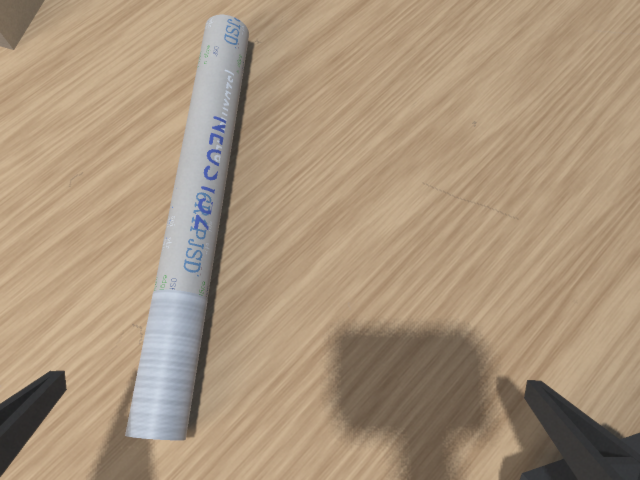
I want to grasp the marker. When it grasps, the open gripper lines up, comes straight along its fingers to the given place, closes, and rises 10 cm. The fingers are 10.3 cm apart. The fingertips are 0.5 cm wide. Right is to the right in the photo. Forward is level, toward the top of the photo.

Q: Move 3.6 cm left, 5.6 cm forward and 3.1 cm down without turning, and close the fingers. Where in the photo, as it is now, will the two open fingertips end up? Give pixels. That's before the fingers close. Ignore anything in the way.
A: [21, 200] and [351, 210]

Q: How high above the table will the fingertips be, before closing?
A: 1.2 cm

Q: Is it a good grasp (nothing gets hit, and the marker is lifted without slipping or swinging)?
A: Yes

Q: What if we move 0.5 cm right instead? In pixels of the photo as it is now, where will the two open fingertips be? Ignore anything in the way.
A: [91, 380] and [549, 389]

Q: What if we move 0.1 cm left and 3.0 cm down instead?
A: [108, 387] and [475, 394]

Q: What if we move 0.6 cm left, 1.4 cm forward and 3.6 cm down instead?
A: [104, 339] and [449, 347]
